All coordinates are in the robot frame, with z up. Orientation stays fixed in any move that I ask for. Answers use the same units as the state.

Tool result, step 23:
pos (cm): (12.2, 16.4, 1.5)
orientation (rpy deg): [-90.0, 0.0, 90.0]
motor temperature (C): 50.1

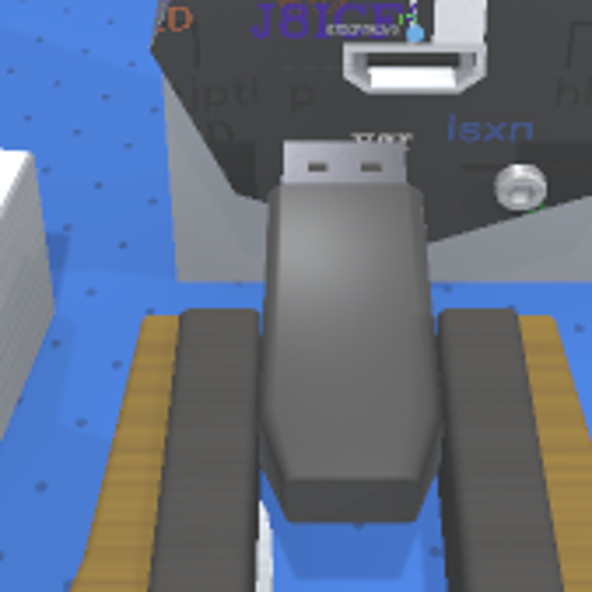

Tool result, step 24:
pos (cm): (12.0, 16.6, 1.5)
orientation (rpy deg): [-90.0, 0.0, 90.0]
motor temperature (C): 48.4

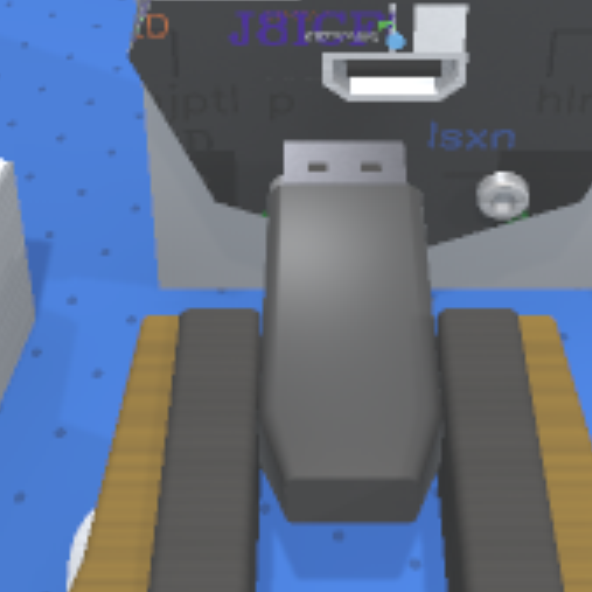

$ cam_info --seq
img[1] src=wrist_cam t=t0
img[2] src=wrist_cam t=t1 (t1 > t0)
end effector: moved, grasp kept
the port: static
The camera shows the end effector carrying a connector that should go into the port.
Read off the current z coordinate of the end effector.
1.5 cm
